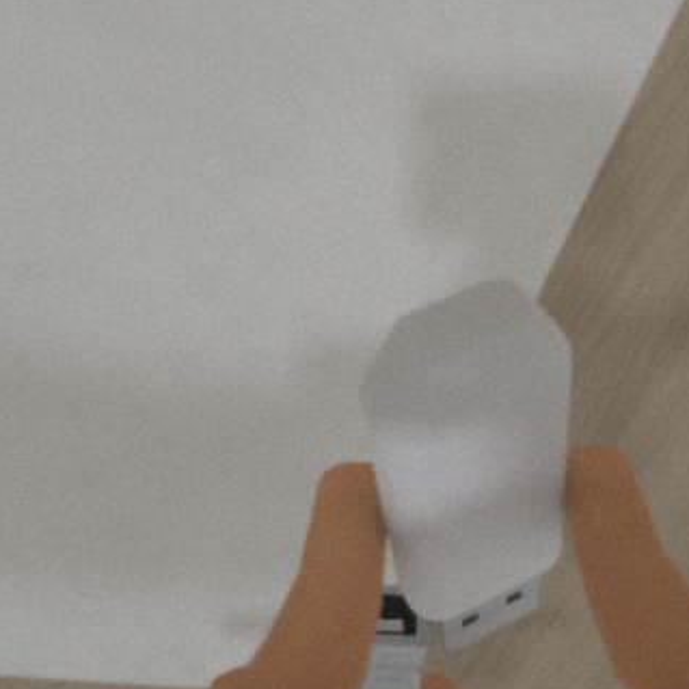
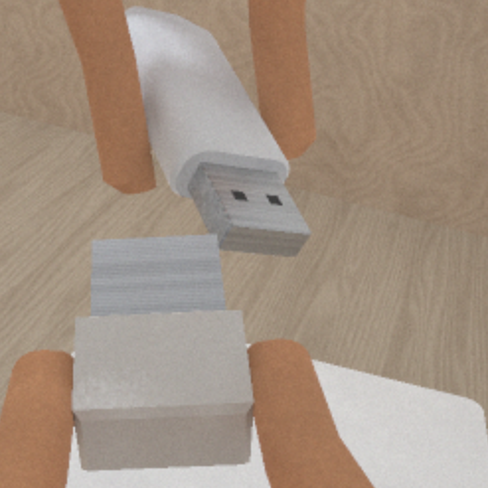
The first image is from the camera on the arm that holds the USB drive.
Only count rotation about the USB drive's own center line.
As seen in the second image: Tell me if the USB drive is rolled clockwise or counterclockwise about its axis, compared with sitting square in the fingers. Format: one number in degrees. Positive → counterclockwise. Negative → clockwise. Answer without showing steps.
-24.8
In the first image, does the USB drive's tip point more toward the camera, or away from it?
away
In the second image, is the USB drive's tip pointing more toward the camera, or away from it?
toward
